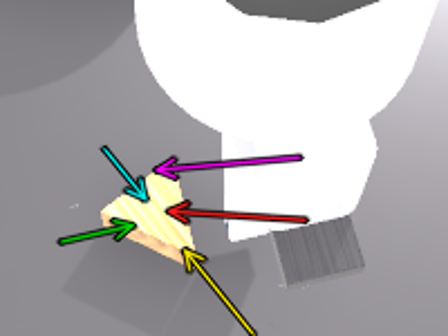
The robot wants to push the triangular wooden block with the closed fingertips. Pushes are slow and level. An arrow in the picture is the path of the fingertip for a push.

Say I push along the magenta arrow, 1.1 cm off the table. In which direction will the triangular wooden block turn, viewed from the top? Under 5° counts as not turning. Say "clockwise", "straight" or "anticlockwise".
anticlockwise
